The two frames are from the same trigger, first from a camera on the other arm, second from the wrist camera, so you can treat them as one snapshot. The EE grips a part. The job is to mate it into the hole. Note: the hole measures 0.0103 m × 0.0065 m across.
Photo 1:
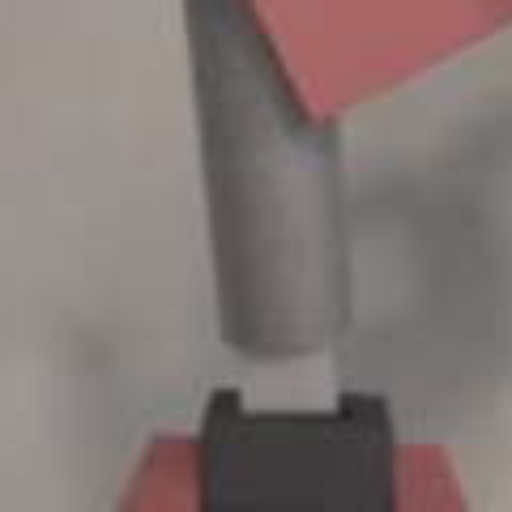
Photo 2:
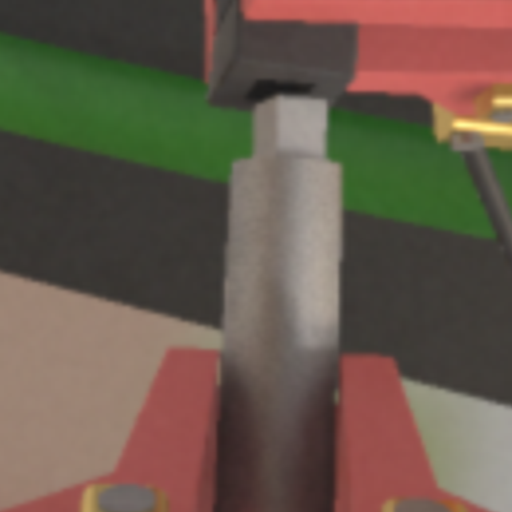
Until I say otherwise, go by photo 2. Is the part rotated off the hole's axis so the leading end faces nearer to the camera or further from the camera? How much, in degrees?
Nearer, 8°
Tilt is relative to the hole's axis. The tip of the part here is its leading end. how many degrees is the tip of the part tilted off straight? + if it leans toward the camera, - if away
+8°
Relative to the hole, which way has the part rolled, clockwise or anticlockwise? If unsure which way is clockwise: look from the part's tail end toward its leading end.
Clockwise
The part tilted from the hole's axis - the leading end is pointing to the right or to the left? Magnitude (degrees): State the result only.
Left, 2°
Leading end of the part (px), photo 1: (295, 402)
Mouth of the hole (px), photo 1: (298, 408)
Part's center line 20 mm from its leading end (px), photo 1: (275, 193)
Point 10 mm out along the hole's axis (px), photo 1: (301, 303)
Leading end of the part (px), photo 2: (288, 102)
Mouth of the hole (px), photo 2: (278, 93)
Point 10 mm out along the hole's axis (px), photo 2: (271, 180)
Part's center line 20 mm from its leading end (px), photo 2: (282, 284)
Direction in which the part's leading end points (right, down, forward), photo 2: [0.04, -0.98, 0.19]
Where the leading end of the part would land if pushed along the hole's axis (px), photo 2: (289, 95)
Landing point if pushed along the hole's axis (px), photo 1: (295, 411)
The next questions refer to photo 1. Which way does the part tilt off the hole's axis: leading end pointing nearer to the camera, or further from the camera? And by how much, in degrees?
Further, 4°
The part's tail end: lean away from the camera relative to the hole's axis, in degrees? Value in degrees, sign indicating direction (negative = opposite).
-4
